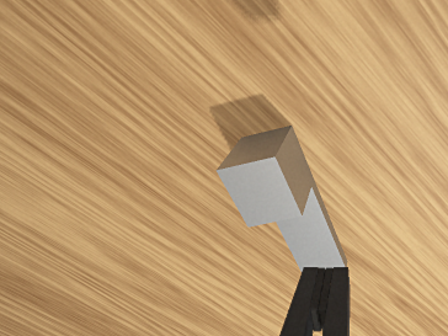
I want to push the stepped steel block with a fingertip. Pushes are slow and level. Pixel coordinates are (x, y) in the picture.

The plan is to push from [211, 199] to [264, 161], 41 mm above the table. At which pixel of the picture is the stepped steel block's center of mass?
[283, 194]

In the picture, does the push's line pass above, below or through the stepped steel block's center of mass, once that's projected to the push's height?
Above it

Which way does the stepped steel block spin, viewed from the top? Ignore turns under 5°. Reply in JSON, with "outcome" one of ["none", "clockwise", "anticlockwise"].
{"outcome": "clockwise"}
